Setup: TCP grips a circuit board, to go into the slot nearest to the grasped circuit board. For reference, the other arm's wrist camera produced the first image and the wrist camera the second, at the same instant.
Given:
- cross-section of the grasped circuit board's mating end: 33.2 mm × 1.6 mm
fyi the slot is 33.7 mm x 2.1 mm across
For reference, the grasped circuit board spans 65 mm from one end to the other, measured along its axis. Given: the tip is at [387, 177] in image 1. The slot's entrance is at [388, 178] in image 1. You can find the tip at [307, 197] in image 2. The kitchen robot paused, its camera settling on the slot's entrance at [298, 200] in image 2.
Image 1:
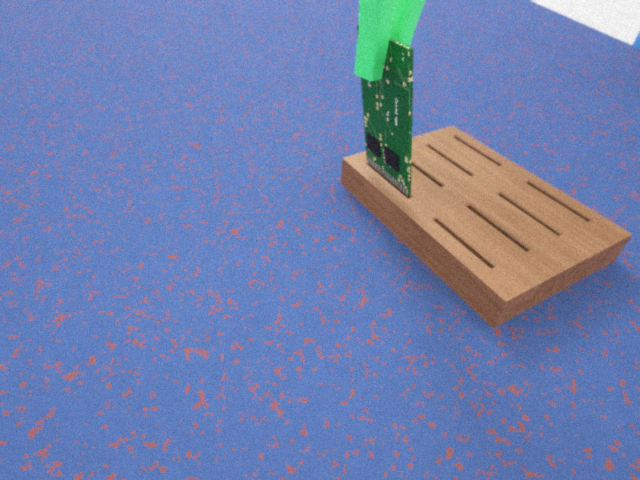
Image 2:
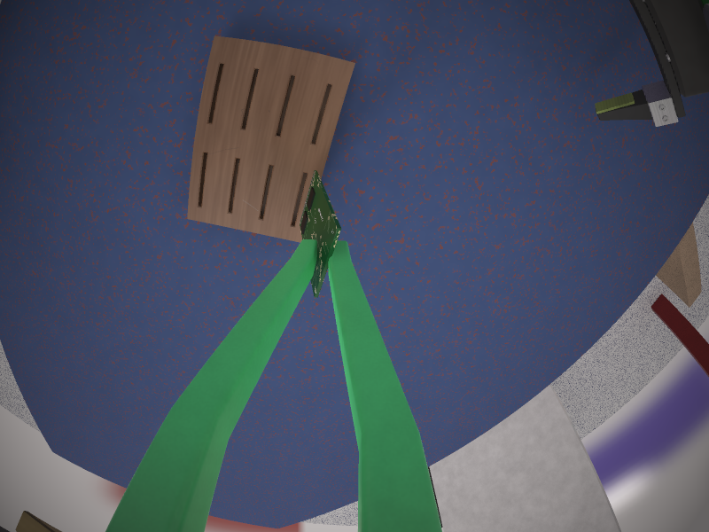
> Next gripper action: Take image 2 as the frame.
Tilt the circuit board's rear end 9° left and 2° toward the camera, pivoting on its tip. Move the circuit board 4.8 mm left and 4.3 mm away from the camera. Then slide it straight in.
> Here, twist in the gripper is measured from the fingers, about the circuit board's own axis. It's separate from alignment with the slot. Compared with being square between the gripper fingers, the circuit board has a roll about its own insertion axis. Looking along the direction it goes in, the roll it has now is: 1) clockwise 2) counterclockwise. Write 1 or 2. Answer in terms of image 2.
1
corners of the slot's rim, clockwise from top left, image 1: [366, 162], [369, 161], [411, 196], [408, 197]
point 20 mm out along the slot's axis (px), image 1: [393, 142]
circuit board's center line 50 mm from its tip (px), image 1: [384, 74]
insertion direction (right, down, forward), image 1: [-0.02, 0.74, 0.67]
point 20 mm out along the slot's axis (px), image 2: [296, 214]
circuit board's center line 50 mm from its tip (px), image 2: [321, 245]
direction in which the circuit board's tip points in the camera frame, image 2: [-0.22, -0.58, 0.78]
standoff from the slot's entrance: 4.9 mm
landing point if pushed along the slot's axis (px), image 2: [308, 194]
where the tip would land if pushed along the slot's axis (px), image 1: [386, 186]
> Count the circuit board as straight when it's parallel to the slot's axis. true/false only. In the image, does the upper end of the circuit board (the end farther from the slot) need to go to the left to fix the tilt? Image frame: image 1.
false
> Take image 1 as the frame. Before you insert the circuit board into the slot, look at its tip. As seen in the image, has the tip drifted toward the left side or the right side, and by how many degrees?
The right side, 8 degrees
